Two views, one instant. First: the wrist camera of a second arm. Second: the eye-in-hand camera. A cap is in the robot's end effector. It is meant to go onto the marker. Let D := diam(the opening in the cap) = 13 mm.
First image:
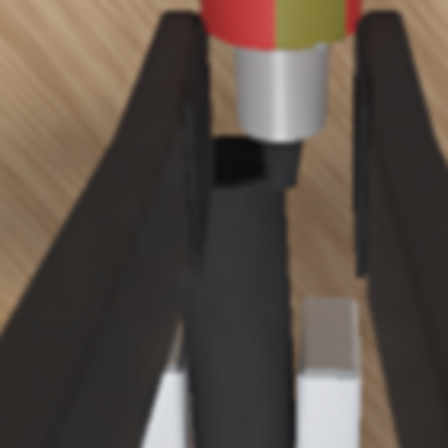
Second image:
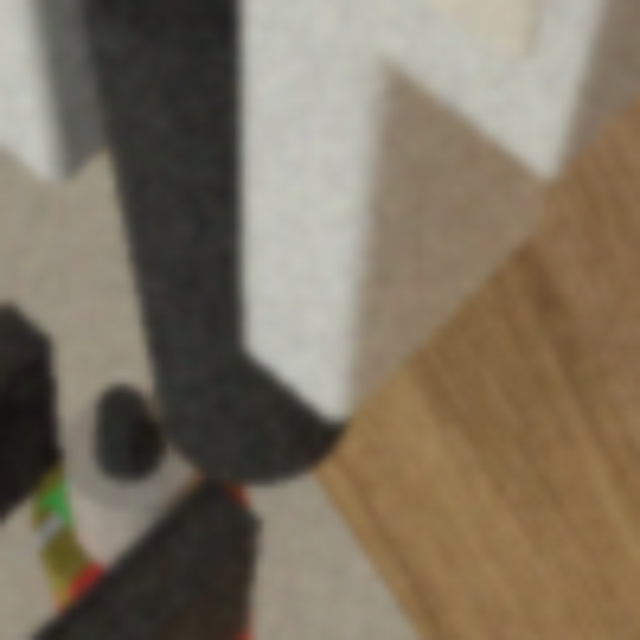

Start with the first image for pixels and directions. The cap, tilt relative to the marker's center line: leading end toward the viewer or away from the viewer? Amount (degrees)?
0.0 degrees
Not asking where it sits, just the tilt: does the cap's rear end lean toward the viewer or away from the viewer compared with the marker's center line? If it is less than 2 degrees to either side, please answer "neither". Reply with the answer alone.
neither
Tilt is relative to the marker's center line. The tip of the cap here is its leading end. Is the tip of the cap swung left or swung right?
It's swung left.
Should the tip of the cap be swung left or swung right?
It should be swung right.
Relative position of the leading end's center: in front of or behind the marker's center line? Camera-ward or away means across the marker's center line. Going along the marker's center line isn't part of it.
behind
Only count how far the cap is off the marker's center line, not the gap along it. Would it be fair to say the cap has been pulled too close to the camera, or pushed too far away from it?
pushed
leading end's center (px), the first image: (226, 158)
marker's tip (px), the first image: (282, 183)
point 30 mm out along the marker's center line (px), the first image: (284, 380)
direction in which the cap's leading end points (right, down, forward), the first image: [-0.06, -0.92, -0.40]
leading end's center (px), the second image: (255, 400)
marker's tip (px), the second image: (120, 404)
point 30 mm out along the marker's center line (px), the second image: (83, 195)
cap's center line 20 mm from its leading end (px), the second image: (244, 263)
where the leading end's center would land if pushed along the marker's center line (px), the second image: (255, 402)
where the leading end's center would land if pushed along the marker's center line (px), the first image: (226, 156)
